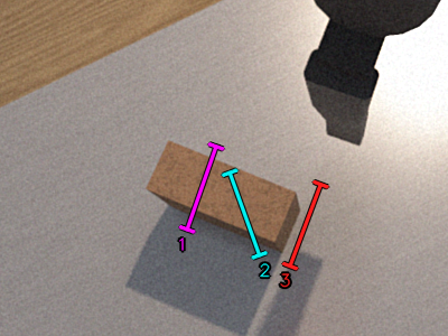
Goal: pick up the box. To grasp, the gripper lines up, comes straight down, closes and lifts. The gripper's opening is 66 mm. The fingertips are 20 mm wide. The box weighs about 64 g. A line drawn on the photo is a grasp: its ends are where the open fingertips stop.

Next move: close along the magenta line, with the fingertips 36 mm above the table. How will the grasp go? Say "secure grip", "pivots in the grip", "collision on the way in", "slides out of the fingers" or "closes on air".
secure grip
